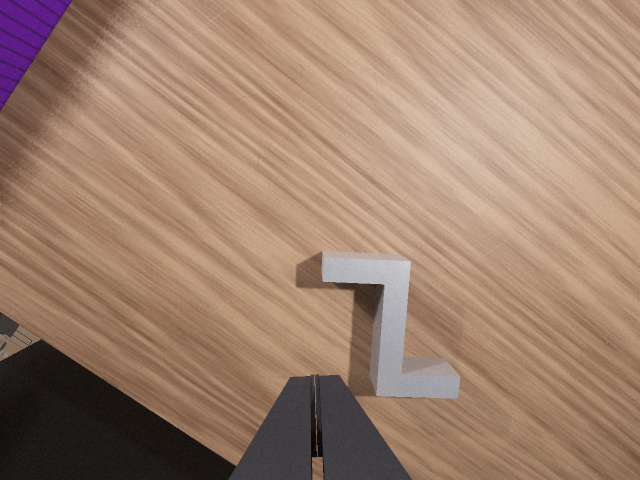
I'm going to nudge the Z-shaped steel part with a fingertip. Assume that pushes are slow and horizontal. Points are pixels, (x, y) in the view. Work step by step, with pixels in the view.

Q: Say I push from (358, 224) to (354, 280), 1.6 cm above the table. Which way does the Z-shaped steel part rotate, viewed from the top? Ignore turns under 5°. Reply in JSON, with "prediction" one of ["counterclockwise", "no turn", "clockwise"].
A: Center of mass: (388, 322)
Looking along the push, its line passes 3.2 cm right of the center of mass.
Pushing on the right turns it counterclockwise.
Answer: {"prediction": "counterclockwise"}
